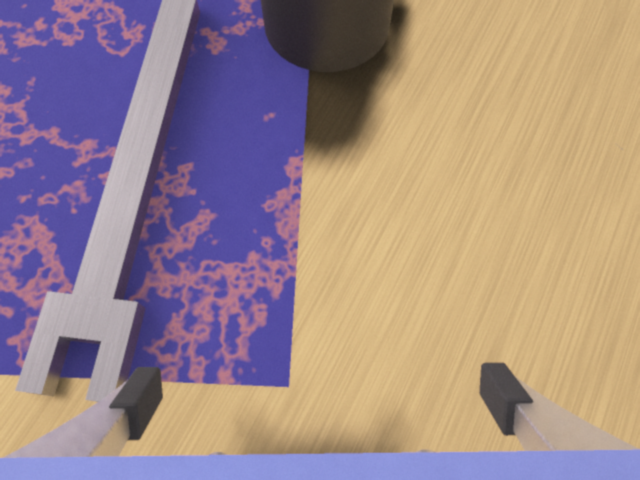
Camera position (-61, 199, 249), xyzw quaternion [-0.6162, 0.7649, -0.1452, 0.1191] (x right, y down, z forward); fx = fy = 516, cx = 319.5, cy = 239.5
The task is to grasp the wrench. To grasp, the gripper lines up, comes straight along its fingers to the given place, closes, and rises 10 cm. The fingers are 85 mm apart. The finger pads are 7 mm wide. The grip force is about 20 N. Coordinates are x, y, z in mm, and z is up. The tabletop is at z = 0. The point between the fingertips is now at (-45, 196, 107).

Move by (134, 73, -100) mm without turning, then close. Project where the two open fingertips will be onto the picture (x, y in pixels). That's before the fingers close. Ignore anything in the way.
(52, 180) and (212, 178)

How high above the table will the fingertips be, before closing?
6 mm

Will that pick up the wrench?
Yes

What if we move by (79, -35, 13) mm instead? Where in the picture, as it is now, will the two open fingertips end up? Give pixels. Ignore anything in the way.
(237, 90) and (516, 87)
